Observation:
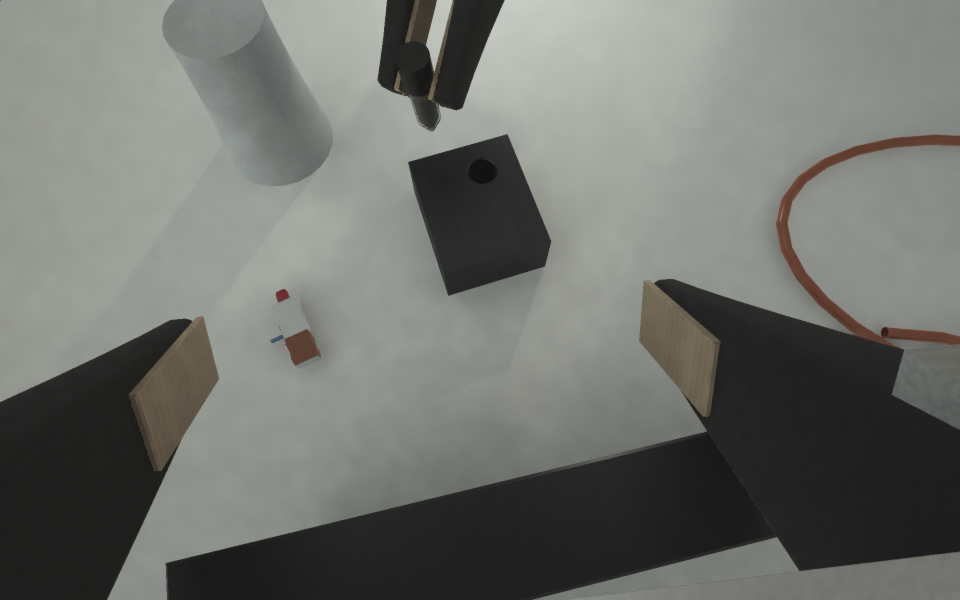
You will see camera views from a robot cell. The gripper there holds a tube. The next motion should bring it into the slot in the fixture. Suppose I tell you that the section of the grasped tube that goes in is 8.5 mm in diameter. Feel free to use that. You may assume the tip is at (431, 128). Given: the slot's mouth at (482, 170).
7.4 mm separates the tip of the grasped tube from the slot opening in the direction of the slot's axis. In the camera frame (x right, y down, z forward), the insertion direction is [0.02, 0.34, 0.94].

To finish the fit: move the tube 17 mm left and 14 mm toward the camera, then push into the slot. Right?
Not yet. That move goes the wrong way. Tilt the tube's upper end 4 degrees right and 6 degrees away from the camera, pivoting on its tip. Shift the tube 17 mm right and 14 mm toward the camera. Then slide it straight in.
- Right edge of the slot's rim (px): (496, 169)
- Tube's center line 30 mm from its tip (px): (417, 76)
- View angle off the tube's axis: 32 degrees
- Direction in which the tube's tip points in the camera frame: [0.08, 0.23, 0.97]
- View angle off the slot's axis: 33 degrees
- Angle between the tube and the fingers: 65 degrees
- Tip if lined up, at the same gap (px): (482, 158)
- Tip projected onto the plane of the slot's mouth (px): (433, 141)
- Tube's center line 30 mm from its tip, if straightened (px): (423, 67)
